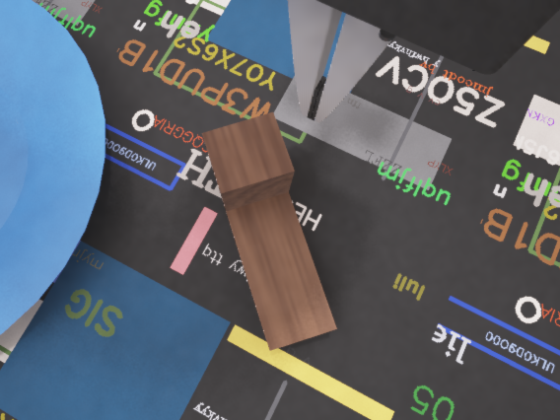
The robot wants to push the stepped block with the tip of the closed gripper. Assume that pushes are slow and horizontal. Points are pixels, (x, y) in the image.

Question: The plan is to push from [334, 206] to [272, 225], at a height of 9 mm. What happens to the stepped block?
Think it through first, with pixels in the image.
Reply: In the image, it goes mostly left.
The center of mass is at [261, 212].
The push's line passes below the center of mass.
Pushing left, below the center of mass, turns it clockwise.
Answer: It slides, and turns clockwise by about 15° (seen from above).
